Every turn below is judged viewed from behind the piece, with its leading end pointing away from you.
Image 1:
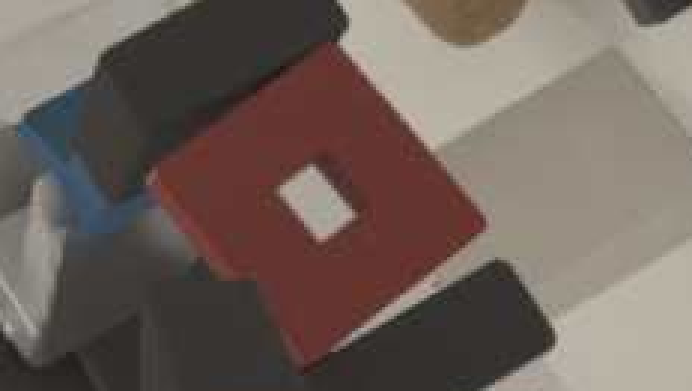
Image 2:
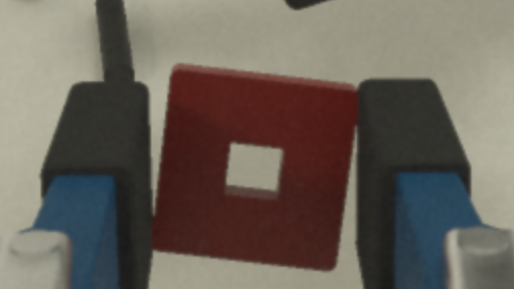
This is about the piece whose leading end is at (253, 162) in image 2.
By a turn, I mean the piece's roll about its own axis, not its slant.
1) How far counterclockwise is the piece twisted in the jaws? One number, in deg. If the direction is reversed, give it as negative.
-8
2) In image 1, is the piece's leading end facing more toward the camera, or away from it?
toward
